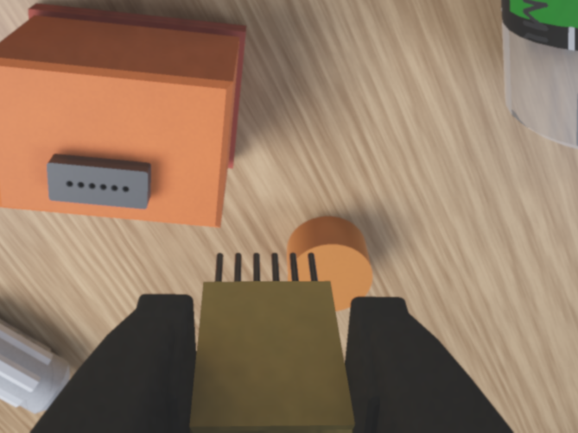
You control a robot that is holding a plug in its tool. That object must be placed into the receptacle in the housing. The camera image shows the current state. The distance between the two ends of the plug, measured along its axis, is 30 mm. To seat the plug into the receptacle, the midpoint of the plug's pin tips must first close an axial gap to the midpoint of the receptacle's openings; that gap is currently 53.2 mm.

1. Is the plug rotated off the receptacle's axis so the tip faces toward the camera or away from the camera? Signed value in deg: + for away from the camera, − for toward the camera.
-1

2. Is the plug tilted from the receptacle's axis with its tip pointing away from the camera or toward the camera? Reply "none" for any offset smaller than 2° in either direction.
none

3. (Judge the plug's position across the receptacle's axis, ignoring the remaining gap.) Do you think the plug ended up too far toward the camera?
Yes

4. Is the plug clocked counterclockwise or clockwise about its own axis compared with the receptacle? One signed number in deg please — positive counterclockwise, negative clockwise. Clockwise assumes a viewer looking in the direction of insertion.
5

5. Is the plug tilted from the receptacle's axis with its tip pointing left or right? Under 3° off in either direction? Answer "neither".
neither

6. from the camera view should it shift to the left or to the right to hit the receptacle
to the left

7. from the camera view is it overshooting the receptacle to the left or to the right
to the right

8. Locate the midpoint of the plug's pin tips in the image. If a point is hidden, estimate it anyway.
(265, 255)

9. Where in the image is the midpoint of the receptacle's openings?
(97, 186)

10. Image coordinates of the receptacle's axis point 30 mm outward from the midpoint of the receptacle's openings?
(59, 265)

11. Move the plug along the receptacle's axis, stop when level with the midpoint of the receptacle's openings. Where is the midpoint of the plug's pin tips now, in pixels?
(266, 108)
